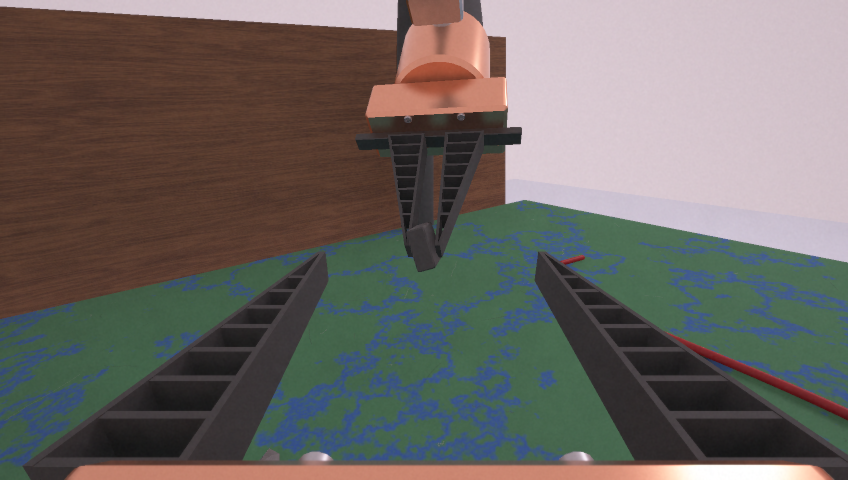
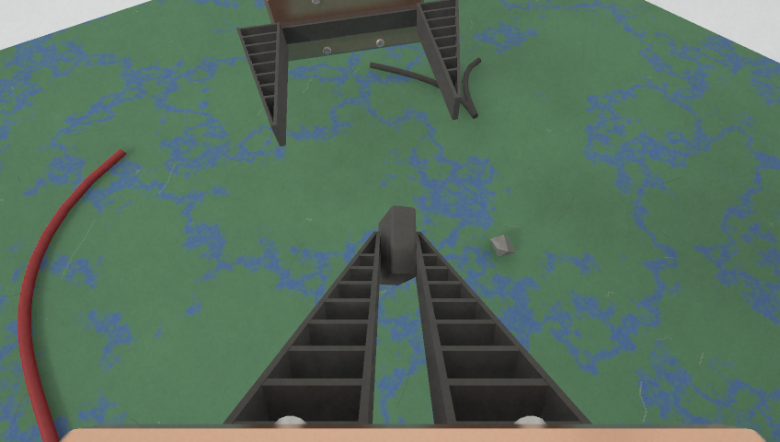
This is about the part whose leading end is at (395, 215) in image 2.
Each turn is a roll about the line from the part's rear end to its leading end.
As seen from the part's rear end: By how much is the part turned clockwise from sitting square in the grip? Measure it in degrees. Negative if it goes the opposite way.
16.2

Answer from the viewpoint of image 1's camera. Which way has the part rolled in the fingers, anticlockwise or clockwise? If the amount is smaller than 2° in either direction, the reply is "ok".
Anticlockwise
